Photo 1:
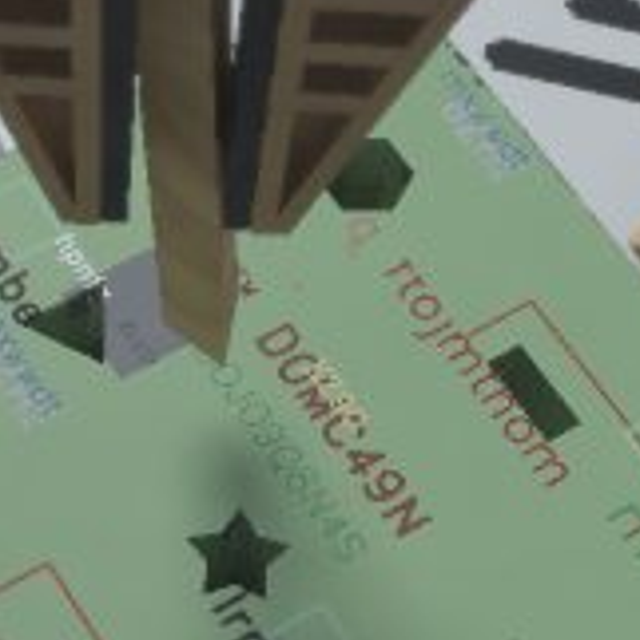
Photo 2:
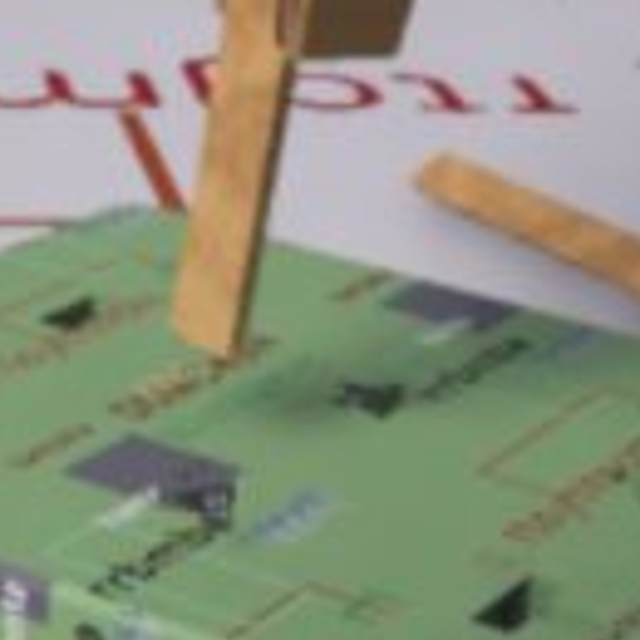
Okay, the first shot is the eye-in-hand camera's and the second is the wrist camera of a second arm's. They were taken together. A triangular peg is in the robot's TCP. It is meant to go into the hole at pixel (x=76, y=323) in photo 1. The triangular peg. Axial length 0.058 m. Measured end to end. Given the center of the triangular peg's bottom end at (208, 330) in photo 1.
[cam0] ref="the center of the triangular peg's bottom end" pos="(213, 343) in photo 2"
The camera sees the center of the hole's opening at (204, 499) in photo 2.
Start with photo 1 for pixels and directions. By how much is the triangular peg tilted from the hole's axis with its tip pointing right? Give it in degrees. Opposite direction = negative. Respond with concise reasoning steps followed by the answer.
Tip at (208, 330)
30 mm back along its center line: (198, 146)
If it were straight, that would be at (222, 117)
The difference has a component of 24.7 px left
At about 13.15 px/mm, that's 24.7 / 13.15 = 1.9 mm
Its back end leans asin(1.9 / 30) = 4° that way, so its tip points right
Answer: 4
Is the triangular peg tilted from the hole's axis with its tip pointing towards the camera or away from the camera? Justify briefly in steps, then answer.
If it were straight, the triangular peg would be seen about 32° from end-on
It's seen about 27° from end-on
Its back end leans 32 - 27 = 5° towards the camera, so its tip points away from the camera
Answer: Away
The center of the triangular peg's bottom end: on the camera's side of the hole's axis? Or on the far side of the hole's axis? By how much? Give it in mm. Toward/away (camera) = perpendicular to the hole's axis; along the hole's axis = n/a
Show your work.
Photo 1: tip at (208, 330), hole at (76, 323)
Photo 2: tip at (213, 343), hole at (204, 499)
Let g be the gap along the axis, d the offset away from photo 1's camera, and s the offset to the right in photo 1
s ≈ 12.5 mm
In photo 1 it looks -1.3 mm out along the axis: 0.54 g + 0.84 d - 0.06 s = -1.3
In photo 2 it looks 13.8 mm out along the axis: 0.91 g - 0.19 d + 0.37 s = 13.8
Solving: g = 8.8 mm, d = -6.3 mm
Answer: Camera's side, 6.3 mm
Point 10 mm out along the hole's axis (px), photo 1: (72, 264)
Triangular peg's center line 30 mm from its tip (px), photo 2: (273, 20)
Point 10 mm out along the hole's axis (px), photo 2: (211, 391)
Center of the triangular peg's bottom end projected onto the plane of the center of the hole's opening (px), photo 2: (207, 434)
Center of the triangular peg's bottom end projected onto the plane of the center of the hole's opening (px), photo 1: (205, 380)
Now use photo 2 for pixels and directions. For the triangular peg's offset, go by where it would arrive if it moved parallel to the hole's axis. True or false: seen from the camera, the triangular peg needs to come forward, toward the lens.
True
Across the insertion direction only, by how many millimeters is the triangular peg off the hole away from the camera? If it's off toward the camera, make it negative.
+14.1 mm
